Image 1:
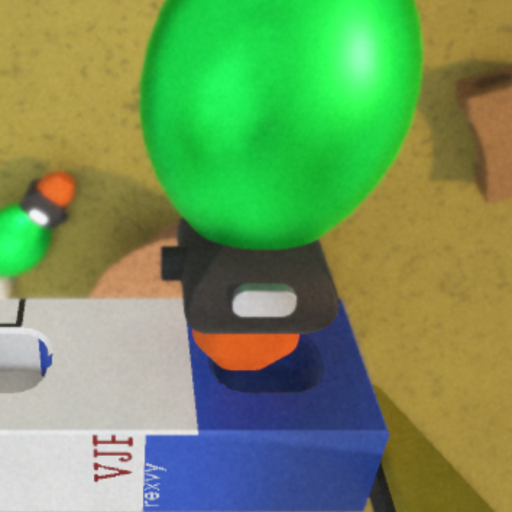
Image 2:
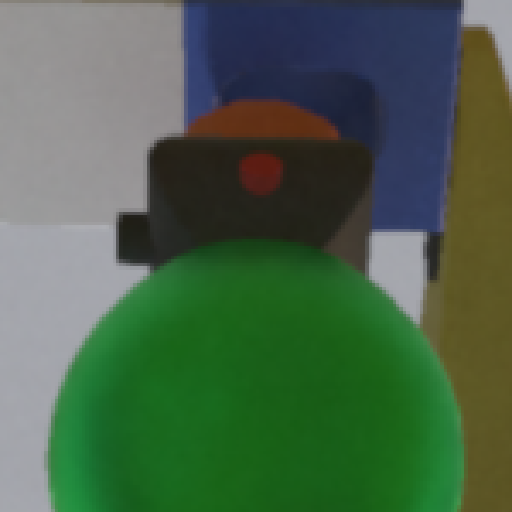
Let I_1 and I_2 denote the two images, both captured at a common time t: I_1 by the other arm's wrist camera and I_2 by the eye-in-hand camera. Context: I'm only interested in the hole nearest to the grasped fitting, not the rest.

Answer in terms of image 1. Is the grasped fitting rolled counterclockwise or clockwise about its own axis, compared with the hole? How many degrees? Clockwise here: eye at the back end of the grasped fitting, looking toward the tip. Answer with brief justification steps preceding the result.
Across its tip, its midline runs from (213, 355) to (266, 355)
Matched to the hole, that would run from (213, 355) to (266, 355)
So it's rolled about 0°
=> 0 degrees

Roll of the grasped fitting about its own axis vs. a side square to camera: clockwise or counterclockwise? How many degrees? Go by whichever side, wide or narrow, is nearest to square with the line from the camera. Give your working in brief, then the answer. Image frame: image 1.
Across its tip, its midline runs from (213, 355) to (266, 355)
Square to the camera, that would run from (213, 350) to (267, 359)
So it's rolled about 13° counterclockwise
=> counterclockwise, 13 degrees

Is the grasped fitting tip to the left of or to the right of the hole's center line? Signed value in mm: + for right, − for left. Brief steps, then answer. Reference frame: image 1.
Tip at (240, 355), hole at (264, 358)
Gap along the axis ≈ 0.6 mm
Pushed straight in, it lands at (239, 358)
Its miss has a component of 24.7 px left
Scale that way ≈ 8.07 px/mm
Offset = 24.7 / 8.07 = 3.1 mm
=> -3.1
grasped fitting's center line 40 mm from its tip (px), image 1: (280, 65)
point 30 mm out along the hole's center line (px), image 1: (298, 159)
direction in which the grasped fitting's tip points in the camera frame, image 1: [0.00, 0.81, 0.58]
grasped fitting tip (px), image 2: (261, 126)
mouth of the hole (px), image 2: (299, 123)
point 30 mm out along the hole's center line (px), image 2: (303, 367)
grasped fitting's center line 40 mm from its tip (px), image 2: (255, 478)
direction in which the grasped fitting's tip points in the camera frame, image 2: [-0.01, -0.59, 0.80]
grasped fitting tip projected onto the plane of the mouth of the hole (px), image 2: (261, 122)
